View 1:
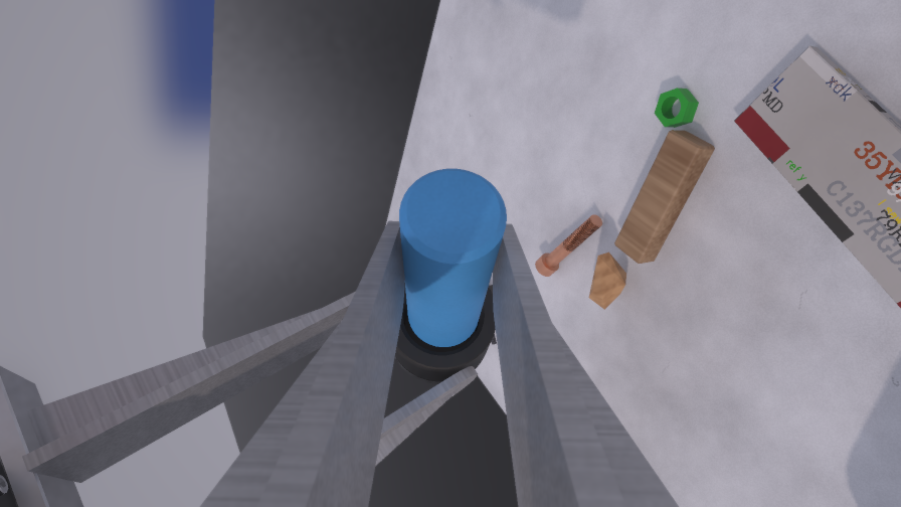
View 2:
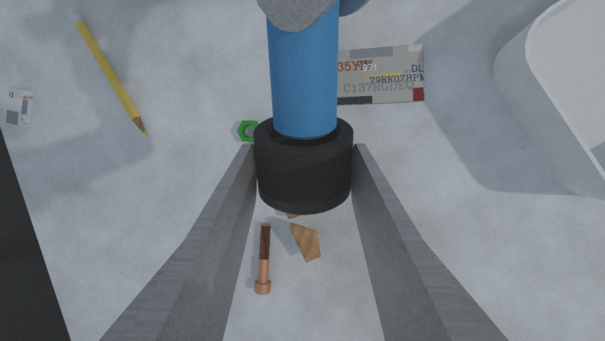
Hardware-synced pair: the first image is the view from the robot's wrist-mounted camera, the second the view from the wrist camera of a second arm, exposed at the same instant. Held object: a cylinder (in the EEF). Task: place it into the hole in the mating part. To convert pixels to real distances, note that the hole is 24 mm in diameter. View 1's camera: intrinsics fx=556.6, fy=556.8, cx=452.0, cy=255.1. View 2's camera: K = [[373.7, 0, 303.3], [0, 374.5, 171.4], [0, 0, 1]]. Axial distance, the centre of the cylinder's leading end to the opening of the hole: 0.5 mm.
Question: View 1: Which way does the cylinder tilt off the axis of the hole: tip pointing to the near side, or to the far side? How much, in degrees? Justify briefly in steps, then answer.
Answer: Tip at (443, 313)
50 mm back along its center line: (450, 245)
If it were straight, that would be at (450, 246)
The difference has a component of 1.0 px to the far side
At about 4.02 px/mm, that's 1.0 / 4.02 = 0.2 mm
Its rear end leans asin(0.2 / 50) = 0° that way
=> 0°
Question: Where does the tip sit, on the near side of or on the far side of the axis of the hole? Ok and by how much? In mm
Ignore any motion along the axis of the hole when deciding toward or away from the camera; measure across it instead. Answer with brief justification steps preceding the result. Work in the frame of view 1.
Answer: View 1: tip at (443, 313), hole at (441, 312)
View 2: tip at (305, 128), hole at (303, 129)
Let g be the gap along the axis, d the offset away from view 1's camera, and s the offset to the right in view 1
s ≈ 0.6 mm
In view 1 it looks -0.2 mm out along the axis: 0.31 g + 0.95 d - 0.01 s = -0.2
In view 2 it looks 0.5 mm out along the axis: 0.92 g + 0.25 d + 0.31 s = 0.5
Solving: g = 0.4 mm, d = -0.3 mm
=> near side, 0.3 mm
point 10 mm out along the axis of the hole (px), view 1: (442, 302)
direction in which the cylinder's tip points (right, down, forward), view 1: [-0.04, 0.41, 0.91]
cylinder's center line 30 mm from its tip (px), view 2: (302, 37)
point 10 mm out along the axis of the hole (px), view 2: (302, 102)
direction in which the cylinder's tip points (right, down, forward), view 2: [0.02, 0.87, 0.50]
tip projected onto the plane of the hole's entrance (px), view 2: (305, 129)
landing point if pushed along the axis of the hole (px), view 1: (443, 314)
